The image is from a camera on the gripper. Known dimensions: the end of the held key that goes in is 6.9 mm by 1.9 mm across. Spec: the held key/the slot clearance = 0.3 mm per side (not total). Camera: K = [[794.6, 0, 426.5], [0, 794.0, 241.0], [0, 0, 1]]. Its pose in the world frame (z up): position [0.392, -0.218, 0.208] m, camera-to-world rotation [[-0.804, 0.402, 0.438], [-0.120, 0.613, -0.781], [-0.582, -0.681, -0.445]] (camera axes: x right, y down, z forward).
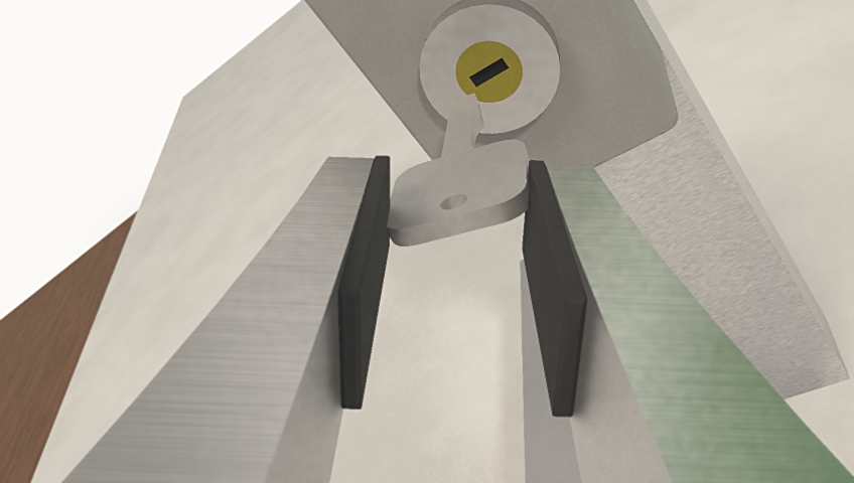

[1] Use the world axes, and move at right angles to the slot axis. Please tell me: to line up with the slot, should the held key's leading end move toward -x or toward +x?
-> -x
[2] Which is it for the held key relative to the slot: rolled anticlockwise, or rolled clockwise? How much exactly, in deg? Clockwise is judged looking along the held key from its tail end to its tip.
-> clockwise, 16 degrees
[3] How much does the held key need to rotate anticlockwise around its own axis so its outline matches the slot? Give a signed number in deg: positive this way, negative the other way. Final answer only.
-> +16
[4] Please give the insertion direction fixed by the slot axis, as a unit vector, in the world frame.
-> [0.00, -1.00, 0.00]
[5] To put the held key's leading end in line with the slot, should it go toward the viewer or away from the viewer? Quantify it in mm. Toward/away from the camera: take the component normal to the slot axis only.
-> toward, 1.8 mm
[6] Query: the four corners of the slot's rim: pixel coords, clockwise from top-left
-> [468, 77], [502, 57], [509, 67], [476, 87]
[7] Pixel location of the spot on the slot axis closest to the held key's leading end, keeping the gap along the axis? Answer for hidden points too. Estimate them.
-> [486, 92]
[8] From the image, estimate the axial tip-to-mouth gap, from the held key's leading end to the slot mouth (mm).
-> 8.3 mm
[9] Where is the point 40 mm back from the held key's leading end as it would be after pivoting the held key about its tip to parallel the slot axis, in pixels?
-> [449, 228]
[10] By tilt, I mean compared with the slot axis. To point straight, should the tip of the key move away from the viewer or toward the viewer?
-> toward
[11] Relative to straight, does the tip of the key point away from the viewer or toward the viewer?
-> away
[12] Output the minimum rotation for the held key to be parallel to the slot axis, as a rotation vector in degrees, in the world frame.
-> [-5, 0, -6]
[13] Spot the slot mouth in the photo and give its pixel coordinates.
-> [488, 72]
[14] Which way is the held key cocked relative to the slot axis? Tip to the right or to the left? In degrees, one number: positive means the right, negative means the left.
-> -1
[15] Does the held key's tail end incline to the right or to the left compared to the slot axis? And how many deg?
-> right, 1 degree
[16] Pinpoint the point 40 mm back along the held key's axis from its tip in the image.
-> [458, 199]
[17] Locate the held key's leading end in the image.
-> [470, 99]
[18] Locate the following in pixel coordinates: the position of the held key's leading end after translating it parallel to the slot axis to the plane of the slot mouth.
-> [474, 78]
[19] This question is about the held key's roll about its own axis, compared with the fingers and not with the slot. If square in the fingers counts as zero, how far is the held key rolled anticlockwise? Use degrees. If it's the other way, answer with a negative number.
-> +20
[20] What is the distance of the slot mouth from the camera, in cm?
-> 15.7 cm
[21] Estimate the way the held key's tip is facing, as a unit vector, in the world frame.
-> [0.10, -0.99, -0.09]
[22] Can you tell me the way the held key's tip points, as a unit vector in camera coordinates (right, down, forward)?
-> [0.09, -0.51, 0.86]
